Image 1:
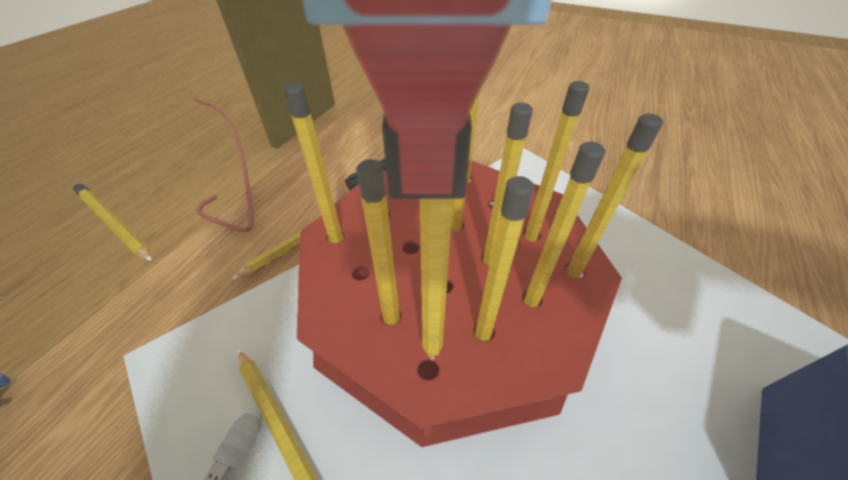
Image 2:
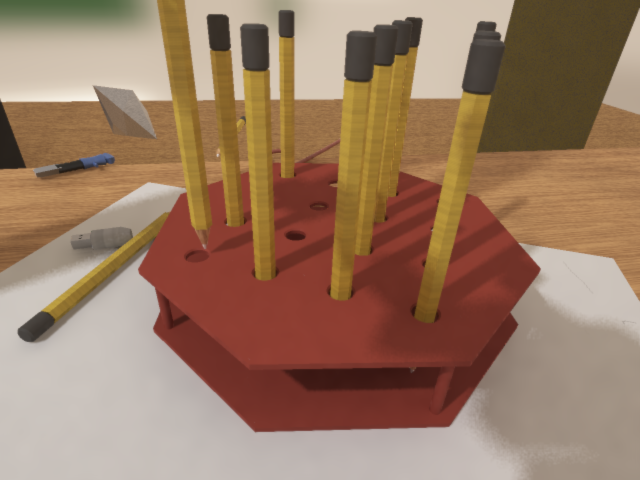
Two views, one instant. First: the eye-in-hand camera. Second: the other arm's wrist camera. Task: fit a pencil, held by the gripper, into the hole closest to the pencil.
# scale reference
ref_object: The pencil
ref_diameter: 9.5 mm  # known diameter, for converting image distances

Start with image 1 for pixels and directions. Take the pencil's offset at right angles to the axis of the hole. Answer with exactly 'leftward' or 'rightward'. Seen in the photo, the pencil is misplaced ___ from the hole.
rightward
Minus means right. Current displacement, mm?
-1.9 mm
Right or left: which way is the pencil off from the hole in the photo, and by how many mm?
Right, 1.9 mm
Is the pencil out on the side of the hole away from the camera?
Yes
